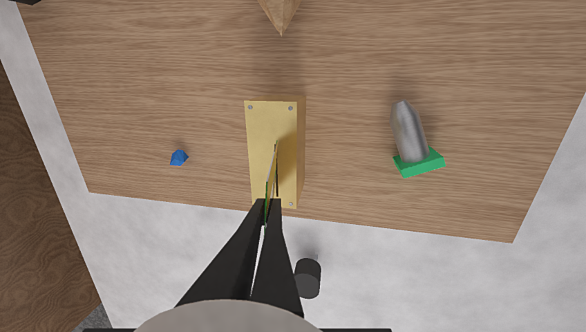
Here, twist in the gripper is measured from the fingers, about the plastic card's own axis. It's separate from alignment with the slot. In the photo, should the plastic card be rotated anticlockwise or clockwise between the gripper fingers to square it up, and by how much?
It should be rotated 5° anticlockwise between the fingers.
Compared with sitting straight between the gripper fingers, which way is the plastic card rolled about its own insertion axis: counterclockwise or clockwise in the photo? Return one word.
clockwise
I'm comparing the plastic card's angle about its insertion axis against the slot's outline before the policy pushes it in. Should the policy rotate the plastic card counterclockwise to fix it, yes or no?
Yes.
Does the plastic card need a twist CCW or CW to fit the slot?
It needs a 5° twist CCW.
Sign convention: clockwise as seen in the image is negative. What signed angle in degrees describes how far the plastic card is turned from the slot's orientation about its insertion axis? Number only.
-5
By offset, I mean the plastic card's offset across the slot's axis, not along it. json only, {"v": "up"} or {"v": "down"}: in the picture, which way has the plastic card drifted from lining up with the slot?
{"v": "up"}
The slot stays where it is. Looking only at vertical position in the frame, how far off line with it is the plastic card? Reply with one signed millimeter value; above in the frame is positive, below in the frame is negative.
+5.4 mm
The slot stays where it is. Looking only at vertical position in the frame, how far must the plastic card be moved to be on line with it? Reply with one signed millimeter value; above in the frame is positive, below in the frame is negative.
-5.4 mm
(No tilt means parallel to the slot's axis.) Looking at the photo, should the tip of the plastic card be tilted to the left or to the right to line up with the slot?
To the right.
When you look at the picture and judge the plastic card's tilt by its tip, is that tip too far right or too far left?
The tip is too far left.
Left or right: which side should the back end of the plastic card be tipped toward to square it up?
Left
